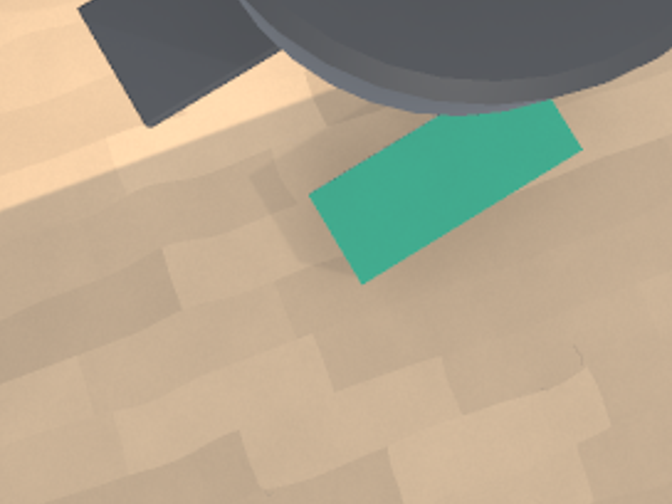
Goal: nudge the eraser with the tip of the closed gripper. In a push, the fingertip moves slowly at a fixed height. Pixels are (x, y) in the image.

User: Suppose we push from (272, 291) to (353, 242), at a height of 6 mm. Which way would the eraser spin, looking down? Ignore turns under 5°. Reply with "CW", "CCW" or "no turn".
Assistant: no turn
